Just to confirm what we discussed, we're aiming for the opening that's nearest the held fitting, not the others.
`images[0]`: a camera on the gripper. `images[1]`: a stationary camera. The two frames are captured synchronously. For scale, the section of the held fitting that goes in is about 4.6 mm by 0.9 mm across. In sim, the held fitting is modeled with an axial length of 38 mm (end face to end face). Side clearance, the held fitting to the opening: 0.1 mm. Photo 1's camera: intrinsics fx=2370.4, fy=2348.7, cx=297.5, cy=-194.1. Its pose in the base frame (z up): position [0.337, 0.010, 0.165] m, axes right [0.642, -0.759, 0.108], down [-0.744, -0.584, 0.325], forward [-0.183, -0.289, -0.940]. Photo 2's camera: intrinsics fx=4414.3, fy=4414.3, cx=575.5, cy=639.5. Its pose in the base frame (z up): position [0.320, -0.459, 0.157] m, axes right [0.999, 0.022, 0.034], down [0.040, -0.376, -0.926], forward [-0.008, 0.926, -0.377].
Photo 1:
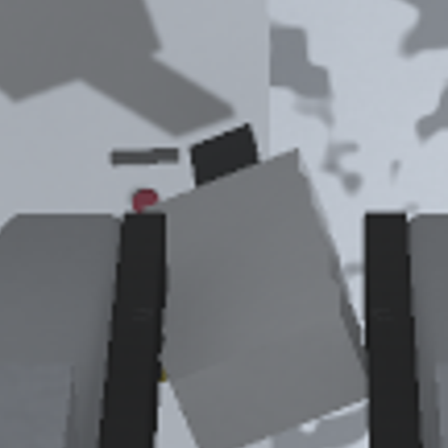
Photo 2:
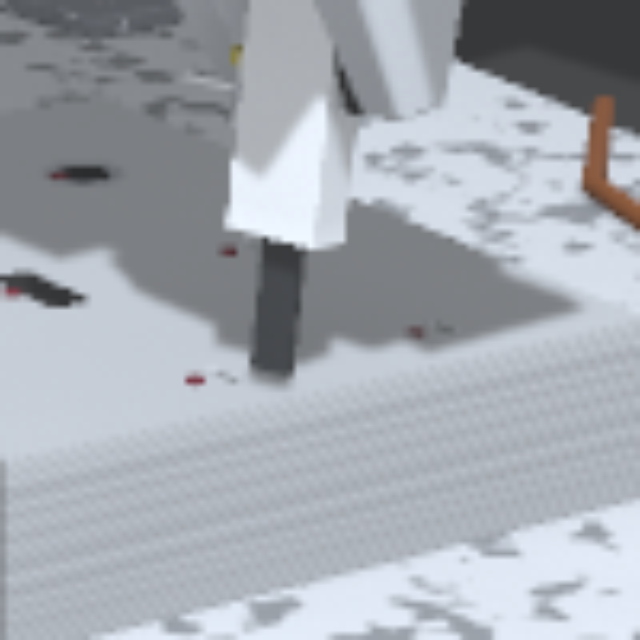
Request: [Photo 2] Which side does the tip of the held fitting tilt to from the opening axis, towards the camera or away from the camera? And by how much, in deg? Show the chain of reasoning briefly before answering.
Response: If it were straight, the held fitting would be seen about 71° from end-on
It's seen about 75° from end-on
Its back end leans 75 - 71 = 4° away from the camera, so its tip points towards the camera
=> towards, 4 deg

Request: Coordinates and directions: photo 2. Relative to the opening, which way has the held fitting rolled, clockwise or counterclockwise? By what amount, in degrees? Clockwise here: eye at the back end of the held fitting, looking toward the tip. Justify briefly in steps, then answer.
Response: Across its tip, its midline runs from [252, 365] to [290, 376]
Matched to the opening, that would run from [257, 364] to [285, 377]
So it's rolled about 20° counterclockwise
=> counterclockwise, 20 deg

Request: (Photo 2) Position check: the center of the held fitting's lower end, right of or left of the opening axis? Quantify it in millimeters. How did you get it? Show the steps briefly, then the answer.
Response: Tip at [271, 371], opening at [224, 376]
Gap along the axis ≈ 1.7 mm
Pushed straight in, it lands at [271, 387]
Its miss has a component of 46.9 px right
Scale that way ≈ 10.15 px/mm
Offset = 46.9 / 10.15 = 4.6 mm
=> right, 4.6 mm

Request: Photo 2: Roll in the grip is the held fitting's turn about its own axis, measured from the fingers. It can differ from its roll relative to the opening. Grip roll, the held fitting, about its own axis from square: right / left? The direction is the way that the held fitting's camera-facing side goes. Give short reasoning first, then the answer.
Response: Across its tip, its midline runs from [252, 365] to [290, 376]
Square in the fingers, that would run from [258, 364] to [284, 377]
So it's rolled about 21° right
=> right

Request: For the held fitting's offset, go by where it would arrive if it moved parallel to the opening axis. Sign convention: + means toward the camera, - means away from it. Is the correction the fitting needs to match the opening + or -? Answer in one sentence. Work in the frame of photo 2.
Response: The correction is -.

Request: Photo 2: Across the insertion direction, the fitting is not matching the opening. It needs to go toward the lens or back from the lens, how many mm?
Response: Back from the lens, 3.2 mm.
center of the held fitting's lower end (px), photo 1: [221, 139]
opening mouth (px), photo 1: [144, 157]
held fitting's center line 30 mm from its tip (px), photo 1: [259, 323]
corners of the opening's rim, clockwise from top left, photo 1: [110, 151], [178, 148], [179, 162], [110, 166]
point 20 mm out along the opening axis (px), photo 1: [160, 304]
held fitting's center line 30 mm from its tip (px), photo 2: [301, 71]
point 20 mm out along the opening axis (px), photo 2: [225, 181]
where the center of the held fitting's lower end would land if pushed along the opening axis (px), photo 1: [219, 129]
